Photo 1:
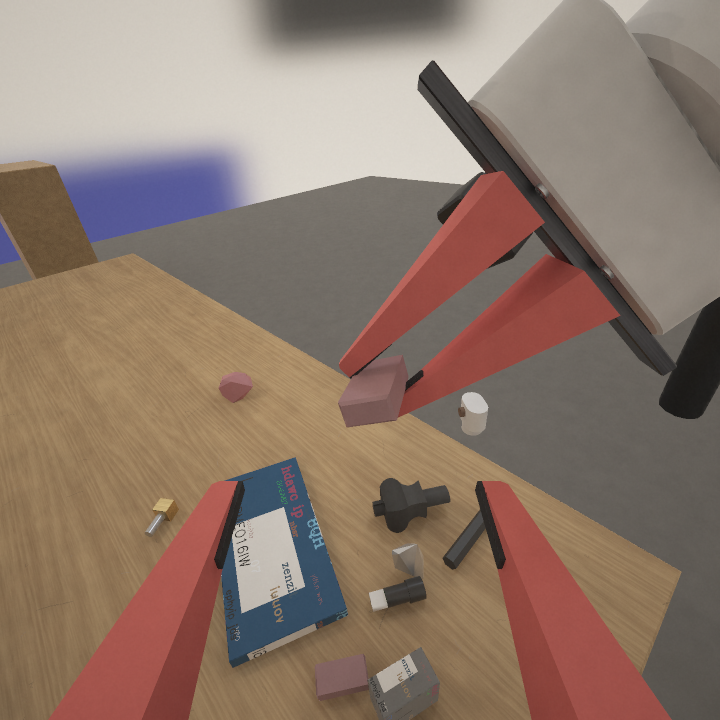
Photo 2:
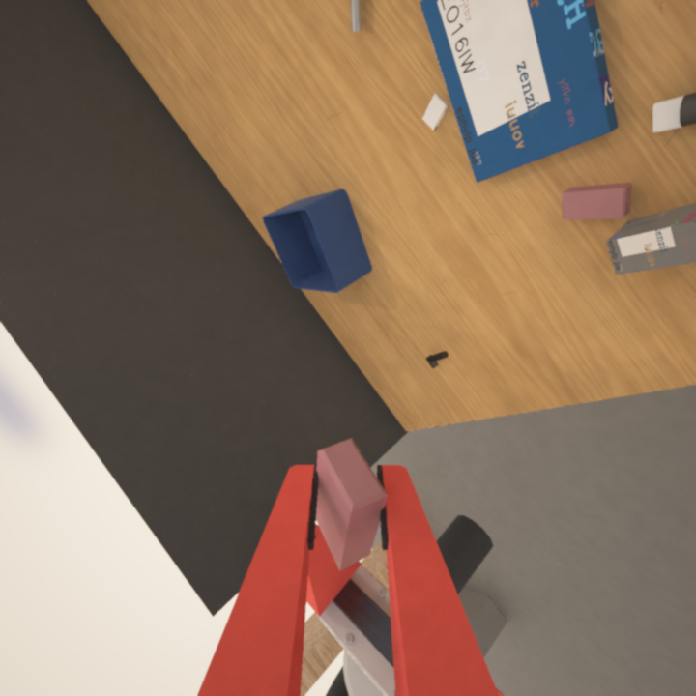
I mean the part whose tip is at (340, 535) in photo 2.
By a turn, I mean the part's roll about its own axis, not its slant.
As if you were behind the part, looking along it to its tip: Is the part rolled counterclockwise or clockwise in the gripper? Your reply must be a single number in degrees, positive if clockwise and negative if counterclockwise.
-28
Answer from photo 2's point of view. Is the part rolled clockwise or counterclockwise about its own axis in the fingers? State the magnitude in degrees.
Counterclockwise, 28°
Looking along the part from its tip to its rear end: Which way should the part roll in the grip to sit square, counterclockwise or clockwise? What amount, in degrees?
Counterclockwise, 28°
